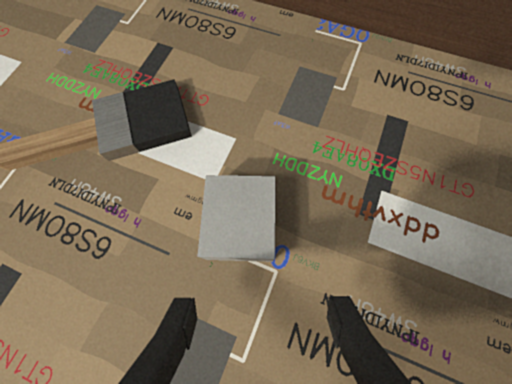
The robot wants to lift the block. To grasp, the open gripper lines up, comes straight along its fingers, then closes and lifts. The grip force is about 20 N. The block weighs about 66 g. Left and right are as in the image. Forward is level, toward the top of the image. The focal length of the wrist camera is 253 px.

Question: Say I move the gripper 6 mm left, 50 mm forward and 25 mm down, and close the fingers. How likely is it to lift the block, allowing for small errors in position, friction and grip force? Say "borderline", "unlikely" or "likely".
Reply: borderline

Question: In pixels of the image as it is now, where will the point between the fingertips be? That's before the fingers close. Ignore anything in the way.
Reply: (251, 222)

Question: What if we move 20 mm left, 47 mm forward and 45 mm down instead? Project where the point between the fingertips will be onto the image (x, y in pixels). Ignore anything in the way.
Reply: (233, 232)
